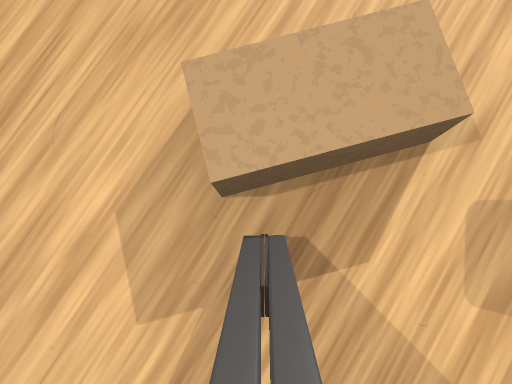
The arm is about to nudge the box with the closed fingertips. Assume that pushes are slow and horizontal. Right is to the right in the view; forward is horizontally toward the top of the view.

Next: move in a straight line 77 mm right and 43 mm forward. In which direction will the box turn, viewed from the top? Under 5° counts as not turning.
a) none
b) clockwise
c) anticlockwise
a

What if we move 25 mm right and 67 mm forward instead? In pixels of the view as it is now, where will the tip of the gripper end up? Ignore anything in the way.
[332, 63]

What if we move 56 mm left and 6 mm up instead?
[89, 249]
